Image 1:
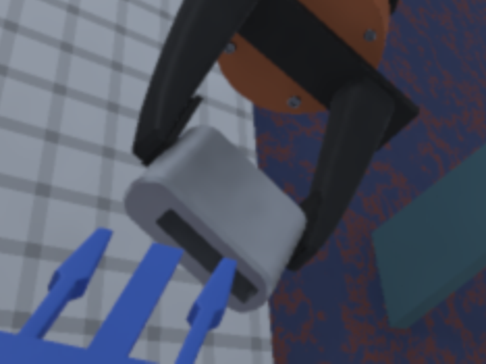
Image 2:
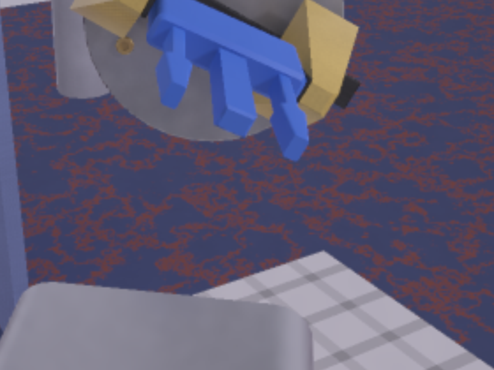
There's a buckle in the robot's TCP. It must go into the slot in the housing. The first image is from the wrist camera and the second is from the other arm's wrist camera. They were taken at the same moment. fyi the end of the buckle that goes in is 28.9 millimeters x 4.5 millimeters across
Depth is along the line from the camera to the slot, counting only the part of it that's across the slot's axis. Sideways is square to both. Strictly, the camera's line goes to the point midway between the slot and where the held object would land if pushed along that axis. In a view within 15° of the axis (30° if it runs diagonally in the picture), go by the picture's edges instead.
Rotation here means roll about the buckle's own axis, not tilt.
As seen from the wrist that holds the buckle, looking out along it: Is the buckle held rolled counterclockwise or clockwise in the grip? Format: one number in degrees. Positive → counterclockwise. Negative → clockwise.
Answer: -3
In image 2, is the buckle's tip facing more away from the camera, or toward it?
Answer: Toward
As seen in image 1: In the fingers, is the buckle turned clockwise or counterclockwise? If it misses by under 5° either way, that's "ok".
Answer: ok
